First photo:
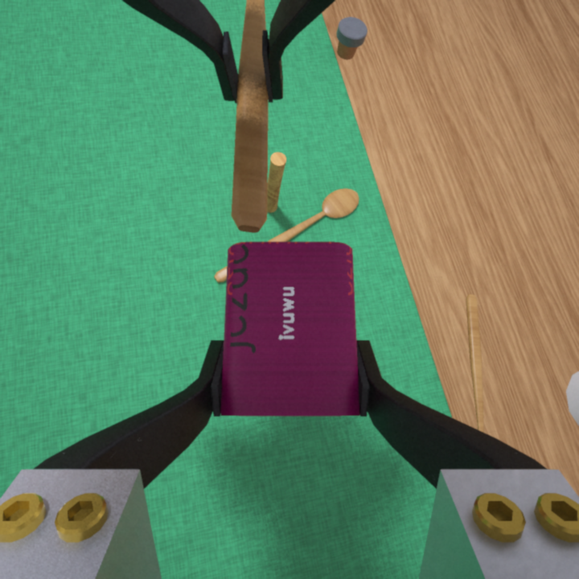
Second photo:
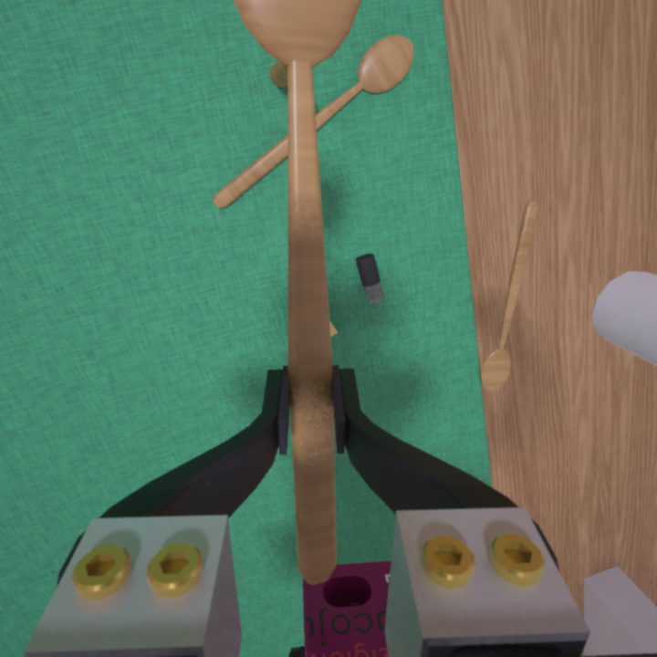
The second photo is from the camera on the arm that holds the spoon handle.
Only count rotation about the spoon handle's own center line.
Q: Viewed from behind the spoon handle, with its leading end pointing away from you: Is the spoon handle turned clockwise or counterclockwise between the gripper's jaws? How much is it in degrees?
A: 18° counterclockwise

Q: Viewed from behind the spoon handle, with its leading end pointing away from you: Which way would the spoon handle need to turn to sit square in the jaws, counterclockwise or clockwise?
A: Clockwise
